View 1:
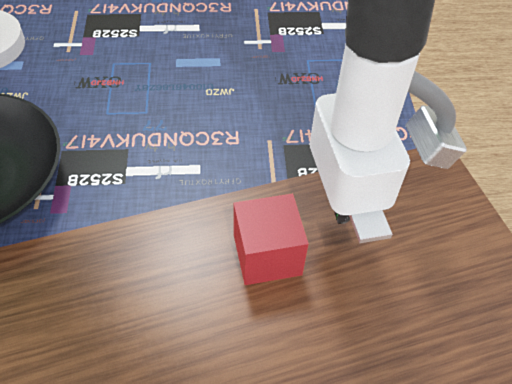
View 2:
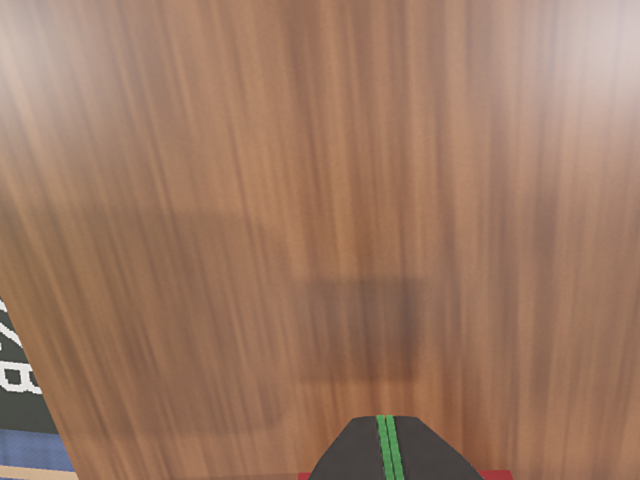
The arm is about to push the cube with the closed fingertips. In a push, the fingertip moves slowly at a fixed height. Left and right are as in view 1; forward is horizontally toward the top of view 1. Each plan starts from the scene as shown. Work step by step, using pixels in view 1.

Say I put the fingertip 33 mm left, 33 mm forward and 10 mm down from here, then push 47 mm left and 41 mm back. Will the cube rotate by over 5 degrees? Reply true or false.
Center of mass: (268, 239)
Path: (297, 194) to (243, 232)
Looking along the push, its line passes 24 mm right of the center of mass.
Pushing on the right turns it counterclockwise.
Answer: true

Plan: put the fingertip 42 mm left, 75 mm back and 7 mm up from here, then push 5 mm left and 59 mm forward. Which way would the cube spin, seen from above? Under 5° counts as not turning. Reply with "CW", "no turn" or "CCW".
Center of mass: (268, 239)
Path: (293, 295) to (284, 230)
Looking along the push, its line passes 13 mm right of the center of mass.
Pushing on the right turns it counterclockwise.
Answer: CCW

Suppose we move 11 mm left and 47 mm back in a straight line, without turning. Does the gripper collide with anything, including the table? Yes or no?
Path of the gripper's tip: (338, 219) to (329, 267)
Height above the table: 25 mm to 25 mm
Nothing is in the way.
Answer: No

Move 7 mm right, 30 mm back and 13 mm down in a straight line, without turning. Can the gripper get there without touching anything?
Path of the gripper's tip: (338, 219) to (347, 258)
Height above the table: 25 mm to 11 mm
Nothing is in the way.
Answer: Yes.
